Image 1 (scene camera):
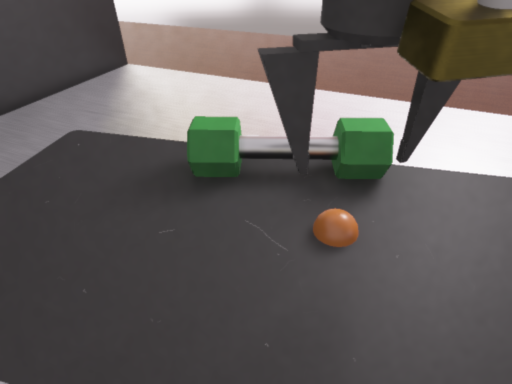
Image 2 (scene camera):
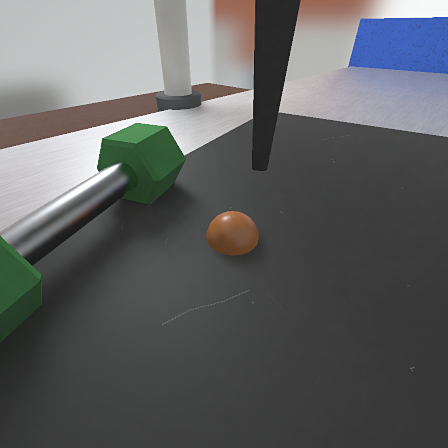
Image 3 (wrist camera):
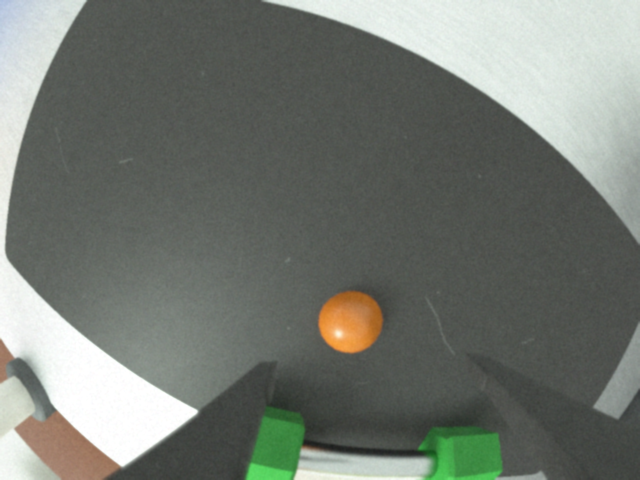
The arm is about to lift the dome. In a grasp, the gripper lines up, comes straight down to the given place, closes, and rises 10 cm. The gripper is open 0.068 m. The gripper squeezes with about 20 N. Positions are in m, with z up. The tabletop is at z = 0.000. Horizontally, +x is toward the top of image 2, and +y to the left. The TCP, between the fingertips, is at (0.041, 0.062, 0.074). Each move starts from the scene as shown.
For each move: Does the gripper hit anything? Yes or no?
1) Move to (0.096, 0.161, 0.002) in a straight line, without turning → Yes
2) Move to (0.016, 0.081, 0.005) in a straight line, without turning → Yes
